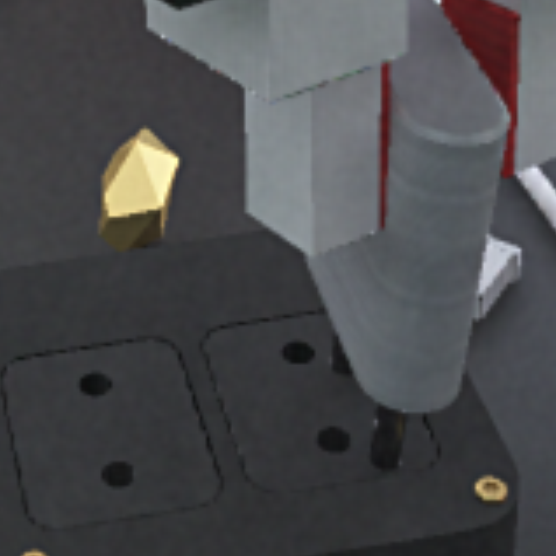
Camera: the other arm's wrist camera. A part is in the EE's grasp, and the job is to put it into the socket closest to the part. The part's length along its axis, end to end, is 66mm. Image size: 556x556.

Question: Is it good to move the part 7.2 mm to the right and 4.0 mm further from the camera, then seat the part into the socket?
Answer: Not yet. That move goes the wrong way. Swing the part's top 5° to the left, pivoting on its lower end. Move the part 7.2 mm to the left and 4.0 mm further from the camera. Then slide it straight in.
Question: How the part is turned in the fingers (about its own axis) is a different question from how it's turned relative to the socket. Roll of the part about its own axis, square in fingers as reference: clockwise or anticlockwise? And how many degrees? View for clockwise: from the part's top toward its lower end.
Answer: clockwise, 22°
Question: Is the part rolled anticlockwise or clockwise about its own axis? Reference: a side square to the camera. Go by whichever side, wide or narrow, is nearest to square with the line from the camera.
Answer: anticlockwise
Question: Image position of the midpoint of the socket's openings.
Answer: (315, 395)
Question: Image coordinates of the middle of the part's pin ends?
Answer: (363, 413)
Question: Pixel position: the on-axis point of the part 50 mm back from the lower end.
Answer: (404, 149)
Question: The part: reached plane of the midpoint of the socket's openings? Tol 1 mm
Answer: yes
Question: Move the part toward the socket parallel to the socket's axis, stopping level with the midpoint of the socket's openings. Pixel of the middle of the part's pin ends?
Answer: (363, 417)
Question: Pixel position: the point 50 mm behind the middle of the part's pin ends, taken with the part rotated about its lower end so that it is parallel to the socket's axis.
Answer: (369, 145)
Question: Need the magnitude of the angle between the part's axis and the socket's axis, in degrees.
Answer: 5°
